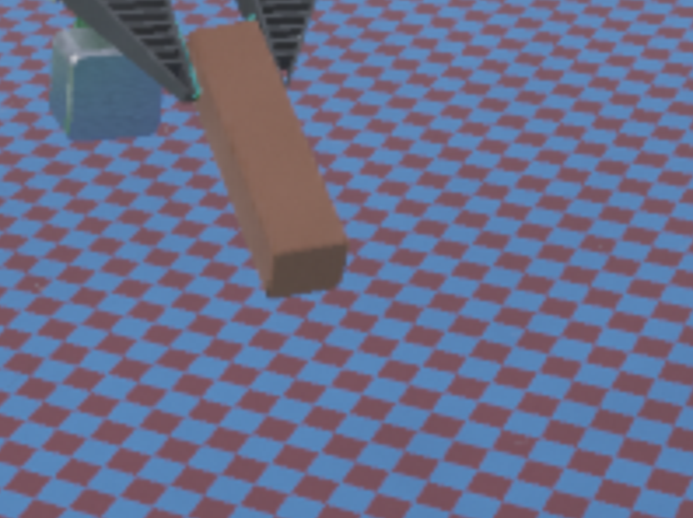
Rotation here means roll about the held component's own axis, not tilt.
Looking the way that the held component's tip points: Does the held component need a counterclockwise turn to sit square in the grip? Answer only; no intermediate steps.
Yes
